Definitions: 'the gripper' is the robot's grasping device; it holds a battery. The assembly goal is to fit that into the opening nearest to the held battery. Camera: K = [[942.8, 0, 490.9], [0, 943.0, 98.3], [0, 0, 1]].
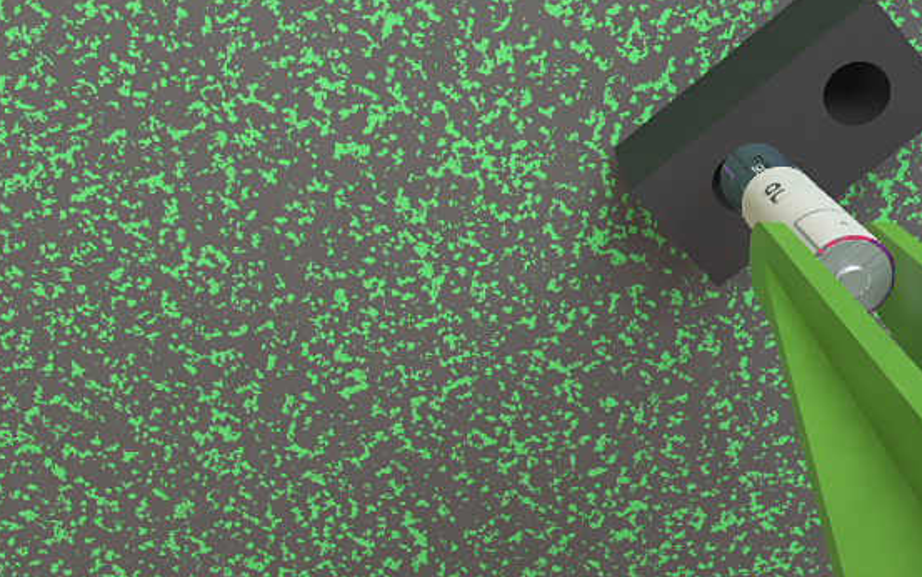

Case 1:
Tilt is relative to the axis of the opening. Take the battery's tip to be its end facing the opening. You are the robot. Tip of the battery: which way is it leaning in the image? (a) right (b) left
b
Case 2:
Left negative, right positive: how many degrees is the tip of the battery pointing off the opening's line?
-2°
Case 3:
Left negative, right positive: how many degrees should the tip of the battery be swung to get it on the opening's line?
2°
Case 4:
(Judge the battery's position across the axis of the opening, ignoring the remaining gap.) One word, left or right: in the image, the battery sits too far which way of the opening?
left
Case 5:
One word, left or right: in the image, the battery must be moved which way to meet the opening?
right
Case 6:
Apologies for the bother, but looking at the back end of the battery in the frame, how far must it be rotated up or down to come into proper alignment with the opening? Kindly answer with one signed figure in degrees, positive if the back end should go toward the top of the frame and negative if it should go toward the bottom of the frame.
-2°
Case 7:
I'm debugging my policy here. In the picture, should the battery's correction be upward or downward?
Downward
